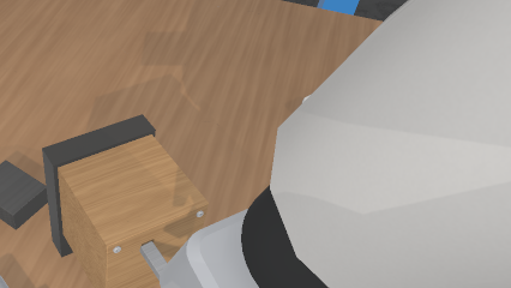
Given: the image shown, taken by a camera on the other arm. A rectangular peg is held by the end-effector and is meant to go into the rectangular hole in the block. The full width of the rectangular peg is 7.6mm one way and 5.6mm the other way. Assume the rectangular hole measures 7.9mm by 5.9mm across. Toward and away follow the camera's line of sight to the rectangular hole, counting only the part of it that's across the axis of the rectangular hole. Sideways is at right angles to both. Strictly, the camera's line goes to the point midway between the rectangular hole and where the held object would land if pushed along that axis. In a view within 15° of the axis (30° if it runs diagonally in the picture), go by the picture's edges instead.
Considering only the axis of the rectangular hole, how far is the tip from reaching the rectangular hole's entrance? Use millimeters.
0.5 mm

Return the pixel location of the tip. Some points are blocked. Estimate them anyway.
[145, 246]

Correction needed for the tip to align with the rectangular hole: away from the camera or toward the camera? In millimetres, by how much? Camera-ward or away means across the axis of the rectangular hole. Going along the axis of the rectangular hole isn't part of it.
0.6 mm away

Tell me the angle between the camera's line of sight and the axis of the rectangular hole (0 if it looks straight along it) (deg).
62

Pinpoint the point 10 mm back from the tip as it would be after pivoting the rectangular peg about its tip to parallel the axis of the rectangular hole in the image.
[155, 259]

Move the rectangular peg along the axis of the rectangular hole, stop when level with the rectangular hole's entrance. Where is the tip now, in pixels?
[145, 245]

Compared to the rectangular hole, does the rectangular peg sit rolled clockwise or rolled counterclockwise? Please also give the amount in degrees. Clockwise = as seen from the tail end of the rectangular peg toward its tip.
Hard to tell from this view: somewhere between 9° clockwise and 31° counterclockwise. A closer look or another angle would help.

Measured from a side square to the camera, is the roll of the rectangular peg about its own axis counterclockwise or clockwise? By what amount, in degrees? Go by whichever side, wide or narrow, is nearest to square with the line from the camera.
Can't tell exactly from this view: probably between 54° clockwise and 14° clockwise. A closer look or another angle would help.

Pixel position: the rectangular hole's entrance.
[147, 244]

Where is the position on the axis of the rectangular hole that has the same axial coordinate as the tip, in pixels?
[147, 245]

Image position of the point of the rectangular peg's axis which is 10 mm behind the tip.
[155, 260]

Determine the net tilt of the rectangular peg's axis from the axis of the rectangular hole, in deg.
5
